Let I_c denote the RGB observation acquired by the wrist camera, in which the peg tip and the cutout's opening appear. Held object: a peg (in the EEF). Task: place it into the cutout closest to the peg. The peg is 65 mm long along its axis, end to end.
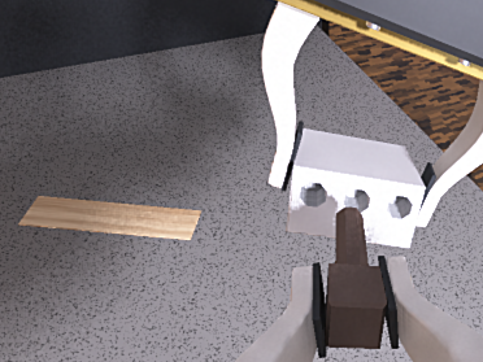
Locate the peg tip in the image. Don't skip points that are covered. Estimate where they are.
[349, 218]
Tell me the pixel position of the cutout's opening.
[357, 201]
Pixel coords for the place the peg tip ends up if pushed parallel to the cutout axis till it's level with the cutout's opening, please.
[346, 195]
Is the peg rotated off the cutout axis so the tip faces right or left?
right
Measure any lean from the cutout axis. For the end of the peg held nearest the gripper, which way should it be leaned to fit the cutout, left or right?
right
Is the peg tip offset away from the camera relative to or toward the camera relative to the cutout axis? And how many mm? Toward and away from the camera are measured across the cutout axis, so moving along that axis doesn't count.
toward, 3.1 mm
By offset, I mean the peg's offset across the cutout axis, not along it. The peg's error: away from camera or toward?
Toward the camera.
